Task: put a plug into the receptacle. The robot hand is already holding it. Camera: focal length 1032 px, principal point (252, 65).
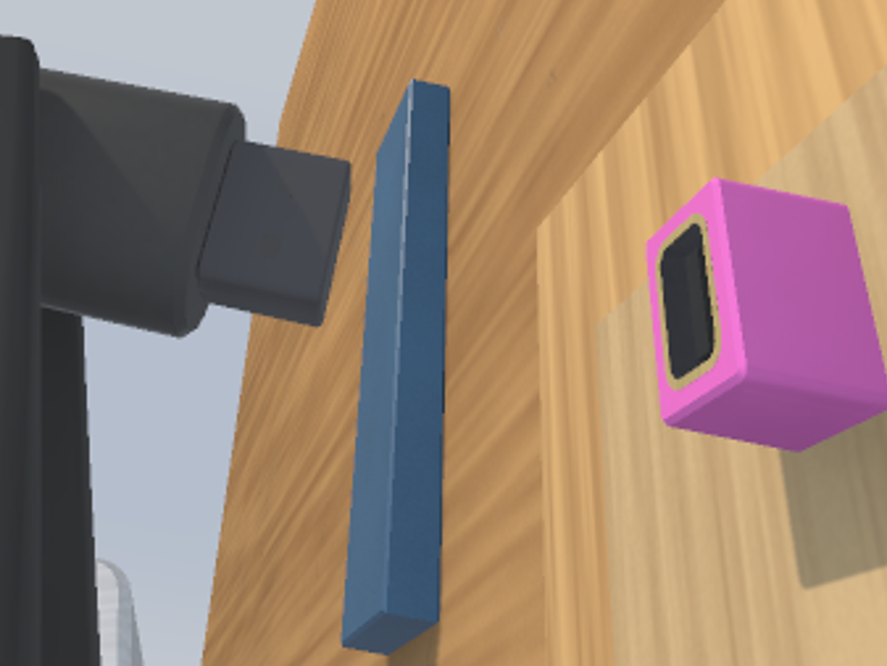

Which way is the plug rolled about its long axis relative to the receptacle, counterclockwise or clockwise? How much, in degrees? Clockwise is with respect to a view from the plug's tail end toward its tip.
6.3 degrees clockwise
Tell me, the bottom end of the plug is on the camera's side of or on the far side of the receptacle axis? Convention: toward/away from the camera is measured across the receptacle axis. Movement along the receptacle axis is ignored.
camera's side
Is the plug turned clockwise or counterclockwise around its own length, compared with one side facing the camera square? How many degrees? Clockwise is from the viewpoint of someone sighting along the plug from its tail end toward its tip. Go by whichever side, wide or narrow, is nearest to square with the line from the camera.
21.5 degrees counterclockwise
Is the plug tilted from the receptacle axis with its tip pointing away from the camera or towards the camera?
towards
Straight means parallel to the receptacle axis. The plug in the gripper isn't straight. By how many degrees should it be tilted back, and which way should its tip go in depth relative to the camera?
12.5°, tip away from the camera
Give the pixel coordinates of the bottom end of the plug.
(337, 244)
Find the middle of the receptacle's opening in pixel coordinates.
(686, 300)
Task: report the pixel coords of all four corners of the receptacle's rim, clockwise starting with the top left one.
(659, 254), (700, 216), (718, 353), (672, 385)
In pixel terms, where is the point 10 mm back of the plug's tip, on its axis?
(190, 213)
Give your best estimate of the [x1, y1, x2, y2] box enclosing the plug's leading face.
[320, 155, 353, 333]
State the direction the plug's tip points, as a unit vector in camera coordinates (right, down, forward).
[0.97, 0.17, -0.18]
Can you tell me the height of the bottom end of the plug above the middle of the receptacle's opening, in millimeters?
27.0
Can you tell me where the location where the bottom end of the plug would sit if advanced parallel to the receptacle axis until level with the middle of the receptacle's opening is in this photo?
(736, 325)
